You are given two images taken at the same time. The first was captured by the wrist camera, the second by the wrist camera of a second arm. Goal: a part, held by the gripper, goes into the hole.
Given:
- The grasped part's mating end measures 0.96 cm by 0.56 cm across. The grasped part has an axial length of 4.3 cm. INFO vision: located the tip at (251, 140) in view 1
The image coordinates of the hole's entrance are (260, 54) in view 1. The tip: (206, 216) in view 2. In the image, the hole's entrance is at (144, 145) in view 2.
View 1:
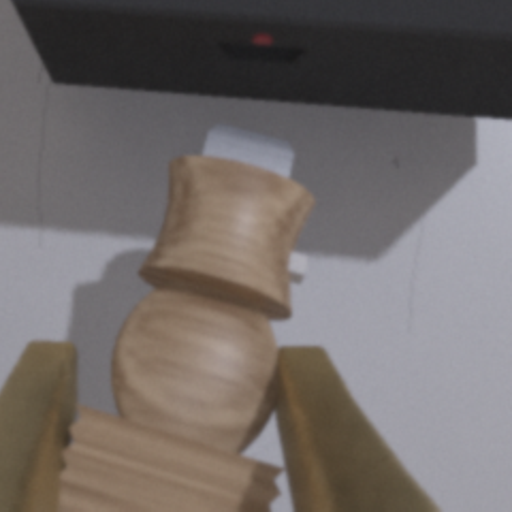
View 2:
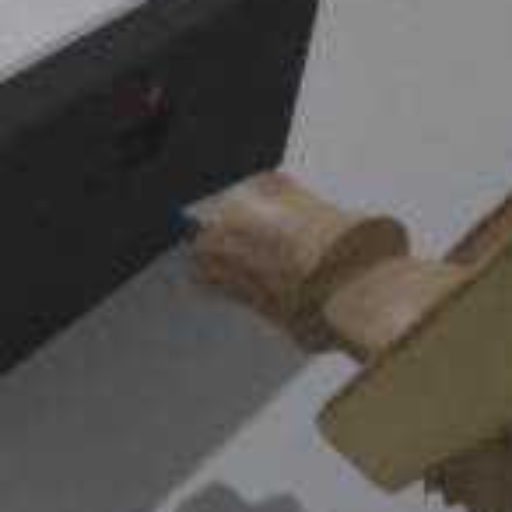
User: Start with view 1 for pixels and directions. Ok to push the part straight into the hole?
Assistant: No. Tilt the part's rear end 9 degrees right and 11 degrees away from the camera, pivoting on its tip. Roll it 2 degrees counterclockwise, as seen from its rear end. Shift the part 4.5 mm toward the camera. Then push it straight in.
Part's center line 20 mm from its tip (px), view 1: (209, 312)
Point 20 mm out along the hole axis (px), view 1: (249, 235)
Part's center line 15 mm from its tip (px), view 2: (325, 273)
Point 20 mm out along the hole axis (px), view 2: (313, 229)
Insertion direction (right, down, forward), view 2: [-0.72, -0.44, 0.53]
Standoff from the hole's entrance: 8.8 mm
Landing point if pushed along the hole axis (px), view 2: (137, 180)
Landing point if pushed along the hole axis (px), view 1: (256, 66)
